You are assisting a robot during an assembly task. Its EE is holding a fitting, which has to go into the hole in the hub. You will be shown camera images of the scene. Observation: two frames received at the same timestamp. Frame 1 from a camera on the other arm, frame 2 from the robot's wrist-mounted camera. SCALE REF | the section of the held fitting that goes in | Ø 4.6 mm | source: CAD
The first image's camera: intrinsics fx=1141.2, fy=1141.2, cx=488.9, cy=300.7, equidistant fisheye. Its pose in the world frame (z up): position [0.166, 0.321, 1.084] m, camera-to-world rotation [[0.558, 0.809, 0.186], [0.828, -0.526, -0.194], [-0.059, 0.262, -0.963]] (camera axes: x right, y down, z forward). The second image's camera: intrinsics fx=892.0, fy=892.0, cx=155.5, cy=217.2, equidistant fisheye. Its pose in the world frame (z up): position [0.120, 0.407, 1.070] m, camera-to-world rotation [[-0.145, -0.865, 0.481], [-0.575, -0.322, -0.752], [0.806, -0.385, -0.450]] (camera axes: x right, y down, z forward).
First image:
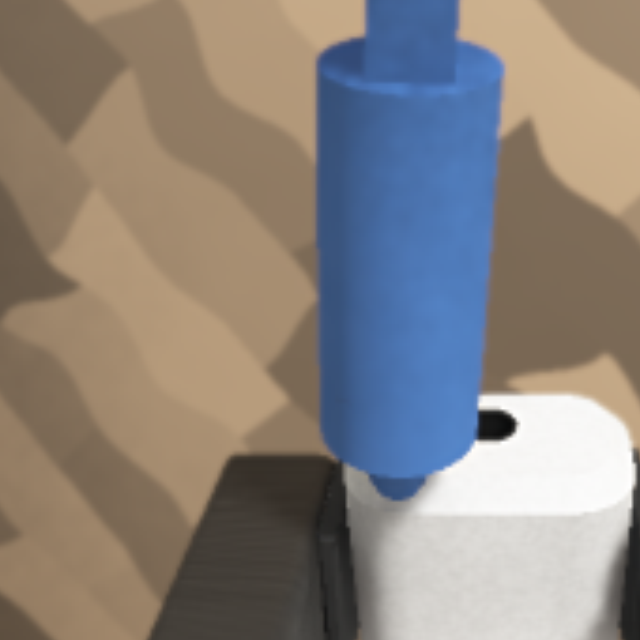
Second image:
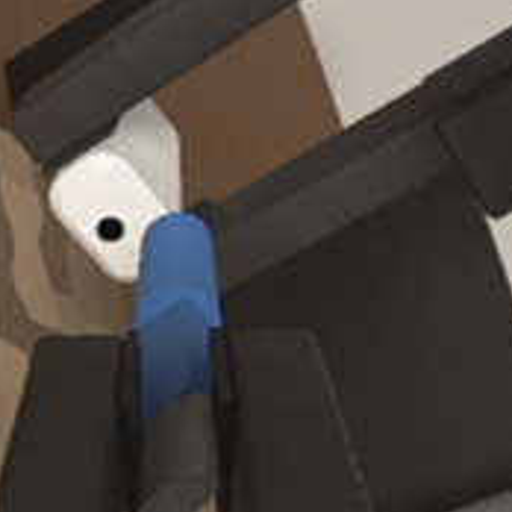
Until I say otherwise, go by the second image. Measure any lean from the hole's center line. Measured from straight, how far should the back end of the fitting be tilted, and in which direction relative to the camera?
4°, away from the camera
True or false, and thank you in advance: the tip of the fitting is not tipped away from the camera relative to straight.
False
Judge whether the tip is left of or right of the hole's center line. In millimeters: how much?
right, 11.2 mm
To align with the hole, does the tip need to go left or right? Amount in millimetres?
left, 11.2 mm
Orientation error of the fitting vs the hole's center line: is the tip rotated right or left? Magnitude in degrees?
right, 1 deg
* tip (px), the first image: (397, 486)
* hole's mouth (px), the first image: (488, 425)
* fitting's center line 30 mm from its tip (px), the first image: (407, 128)
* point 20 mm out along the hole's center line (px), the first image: (488, 208)
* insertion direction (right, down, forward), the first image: [0.00, 0.87, 0.49]
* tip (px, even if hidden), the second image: (176, 232)
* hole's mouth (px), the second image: (110, 229)
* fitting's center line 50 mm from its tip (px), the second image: (177, 385)
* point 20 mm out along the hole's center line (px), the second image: (103, 286)
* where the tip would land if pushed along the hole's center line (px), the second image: (176, 232)
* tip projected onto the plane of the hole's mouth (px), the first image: (397, 488)
